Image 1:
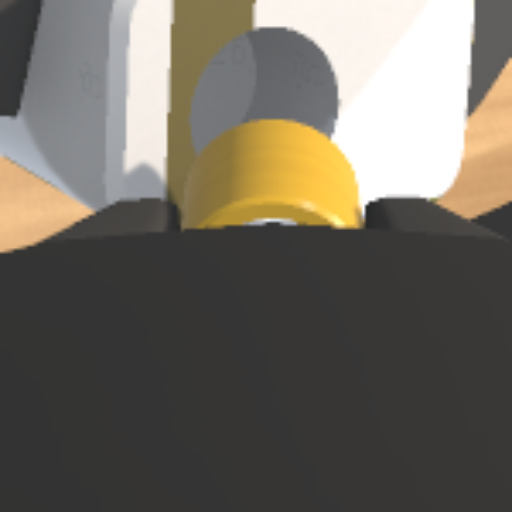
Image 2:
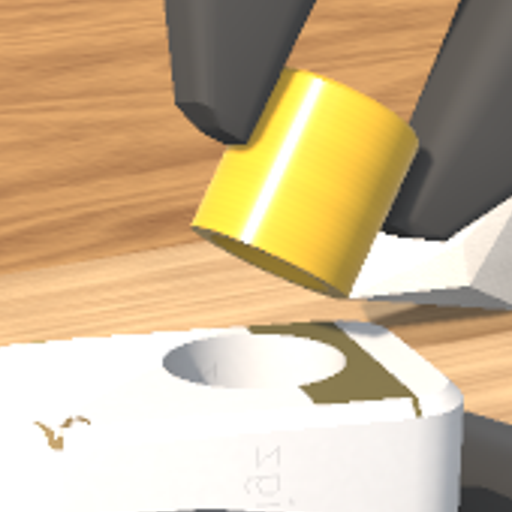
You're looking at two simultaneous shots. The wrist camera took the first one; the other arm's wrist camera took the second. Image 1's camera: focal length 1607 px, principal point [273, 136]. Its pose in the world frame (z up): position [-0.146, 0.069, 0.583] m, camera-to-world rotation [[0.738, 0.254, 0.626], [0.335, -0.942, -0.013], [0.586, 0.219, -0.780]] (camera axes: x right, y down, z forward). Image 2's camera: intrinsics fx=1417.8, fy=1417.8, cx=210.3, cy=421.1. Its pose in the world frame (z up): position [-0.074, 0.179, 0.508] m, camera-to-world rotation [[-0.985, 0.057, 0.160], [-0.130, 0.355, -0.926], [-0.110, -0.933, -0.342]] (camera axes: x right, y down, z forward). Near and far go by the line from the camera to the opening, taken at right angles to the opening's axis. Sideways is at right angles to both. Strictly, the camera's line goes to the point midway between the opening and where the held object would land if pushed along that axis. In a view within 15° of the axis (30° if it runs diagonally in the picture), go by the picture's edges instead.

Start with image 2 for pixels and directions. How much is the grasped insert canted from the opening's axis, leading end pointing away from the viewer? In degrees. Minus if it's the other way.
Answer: -20.2
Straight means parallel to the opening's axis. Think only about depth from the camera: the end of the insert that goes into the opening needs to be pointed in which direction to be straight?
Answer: Away from the camera
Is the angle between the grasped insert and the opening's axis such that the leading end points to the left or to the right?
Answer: left
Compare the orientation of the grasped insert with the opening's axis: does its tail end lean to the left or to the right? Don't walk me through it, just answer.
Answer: right
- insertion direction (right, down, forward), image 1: [-0.51, -0.21, 0.84]
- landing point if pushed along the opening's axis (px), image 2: [268, 337]
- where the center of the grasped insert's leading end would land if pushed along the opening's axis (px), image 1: [234, 181]
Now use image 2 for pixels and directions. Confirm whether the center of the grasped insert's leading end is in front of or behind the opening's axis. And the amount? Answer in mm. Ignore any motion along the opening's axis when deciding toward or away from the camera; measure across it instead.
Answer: behind, 6.6 mm
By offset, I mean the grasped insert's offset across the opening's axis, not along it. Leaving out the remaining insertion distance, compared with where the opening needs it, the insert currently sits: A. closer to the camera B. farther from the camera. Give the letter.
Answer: B
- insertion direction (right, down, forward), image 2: [0.01, 0.94, 0.34]
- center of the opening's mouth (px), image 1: [266, 111]
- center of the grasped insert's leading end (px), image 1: [271, 199]
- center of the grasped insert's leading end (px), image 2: [268, 263]
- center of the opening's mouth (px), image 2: [253, 359]
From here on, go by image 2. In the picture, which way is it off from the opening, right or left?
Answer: right
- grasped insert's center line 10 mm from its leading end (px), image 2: [318, 156]
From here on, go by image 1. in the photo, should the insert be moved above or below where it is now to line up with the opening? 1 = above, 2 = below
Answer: 1
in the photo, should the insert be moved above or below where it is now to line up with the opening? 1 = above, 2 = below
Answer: 1
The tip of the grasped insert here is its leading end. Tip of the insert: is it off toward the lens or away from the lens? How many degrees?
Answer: Away from the lens, 23.1°
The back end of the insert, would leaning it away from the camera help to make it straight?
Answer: Yes
